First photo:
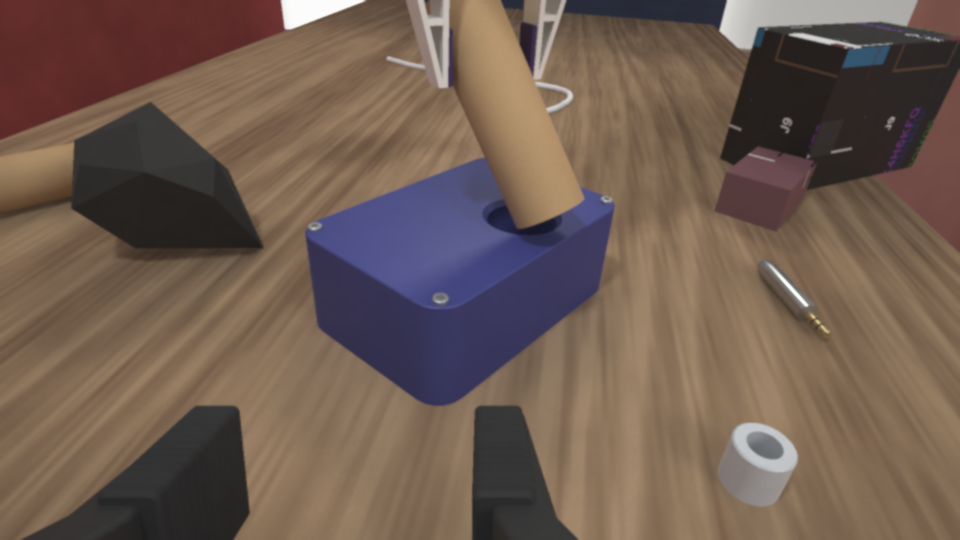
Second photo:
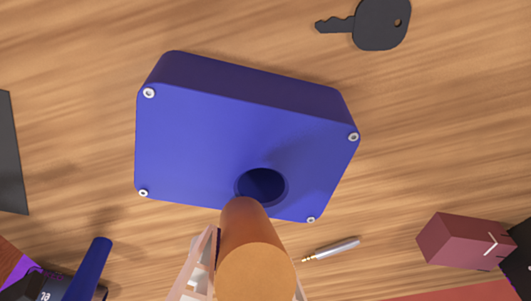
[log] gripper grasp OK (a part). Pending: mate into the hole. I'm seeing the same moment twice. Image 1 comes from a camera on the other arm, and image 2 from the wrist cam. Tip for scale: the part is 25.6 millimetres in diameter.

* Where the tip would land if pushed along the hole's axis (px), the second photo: [243, 206]
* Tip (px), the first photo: [550, 212]

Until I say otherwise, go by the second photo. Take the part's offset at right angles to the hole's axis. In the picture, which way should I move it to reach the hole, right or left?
right

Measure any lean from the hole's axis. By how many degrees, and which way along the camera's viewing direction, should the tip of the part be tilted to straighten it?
34.4° toward the camera

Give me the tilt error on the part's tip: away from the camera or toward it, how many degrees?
Away from the camera, 34.4°
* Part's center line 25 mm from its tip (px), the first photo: [521, 146]
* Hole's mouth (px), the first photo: [522, 215]
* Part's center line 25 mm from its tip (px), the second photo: [245, 232]

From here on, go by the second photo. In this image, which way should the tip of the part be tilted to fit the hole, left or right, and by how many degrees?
Right, 4.7 degrees

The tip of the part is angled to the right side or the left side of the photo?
It is angled to the left side.
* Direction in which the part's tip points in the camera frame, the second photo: [-0.12, -0.04, 0.99]
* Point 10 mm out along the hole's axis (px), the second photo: [261, 202]
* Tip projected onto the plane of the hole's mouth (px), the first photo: [547, 236]
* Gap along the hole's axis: 9.4 mm

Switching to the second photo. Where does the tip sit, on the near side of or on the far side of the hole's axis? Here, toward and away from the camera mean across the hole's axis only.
Far side

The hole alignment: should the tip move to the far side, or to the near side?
Near side
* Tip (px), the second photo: [243, 219]
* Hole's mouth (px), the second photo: [261, 188]
